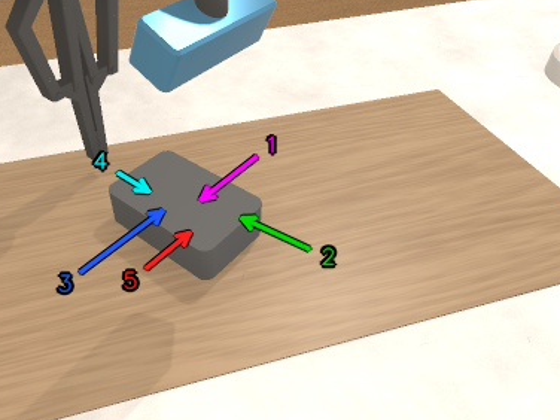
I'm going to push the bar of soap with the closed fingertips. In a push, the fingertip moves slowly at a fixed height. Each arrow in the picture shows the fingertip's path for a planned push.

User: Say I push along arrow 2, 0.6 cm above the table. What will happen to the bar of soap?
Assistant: It slides, and turns counterclockwise by about 5° (seen from above).

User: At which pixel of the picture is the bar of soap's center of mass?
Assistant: (184, 209)

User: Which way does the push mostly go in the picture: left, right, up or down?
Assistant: left

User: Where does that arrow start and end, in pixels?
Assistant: From (308, 248) to (242, 218)
